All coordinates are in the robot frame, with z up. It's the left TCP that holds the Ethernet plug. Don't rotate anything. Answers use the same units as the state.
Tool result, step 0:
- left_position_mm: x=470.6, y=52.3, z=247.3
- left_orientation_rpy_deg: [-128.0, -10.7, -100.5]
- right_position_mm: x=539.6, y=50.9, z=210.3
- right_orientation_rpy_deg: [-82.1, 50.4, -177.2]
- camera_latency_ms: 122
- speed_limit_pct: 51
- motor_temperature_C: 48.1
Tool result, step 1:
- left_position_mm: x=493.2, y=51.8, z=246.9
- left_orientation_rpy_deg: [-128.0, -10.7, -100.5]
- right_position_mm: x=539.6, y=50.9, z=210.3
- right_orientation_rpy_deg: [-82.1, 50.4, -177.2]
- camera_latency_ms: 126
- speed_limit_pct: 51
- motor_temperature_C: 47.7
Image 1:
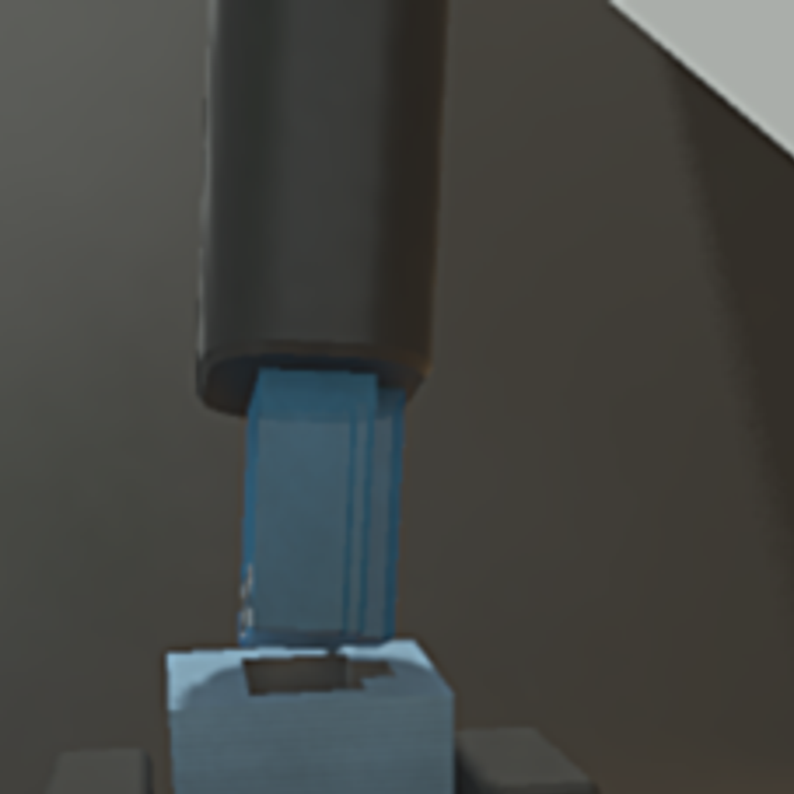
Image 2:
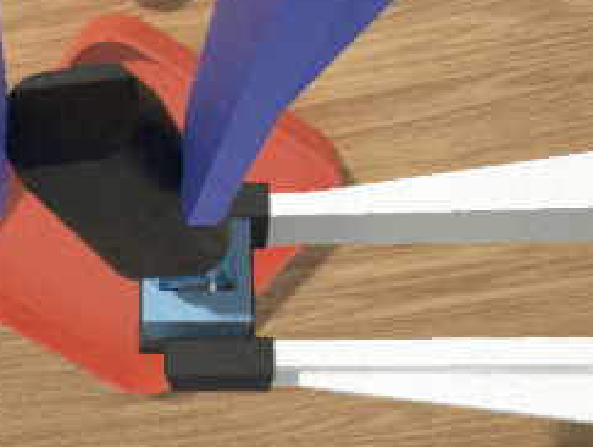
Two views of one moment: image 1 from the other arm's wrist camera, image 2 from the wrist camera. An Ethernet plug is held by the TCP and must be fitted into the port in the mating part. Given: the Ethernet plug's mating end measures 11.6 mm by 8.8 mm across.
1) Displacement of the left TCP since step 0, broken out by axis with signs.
x=22.6, y=-0.5, z=-0.4

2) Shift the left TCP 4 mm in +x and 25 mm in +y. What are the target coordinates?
x=497.2, y=76.8, z=246.9
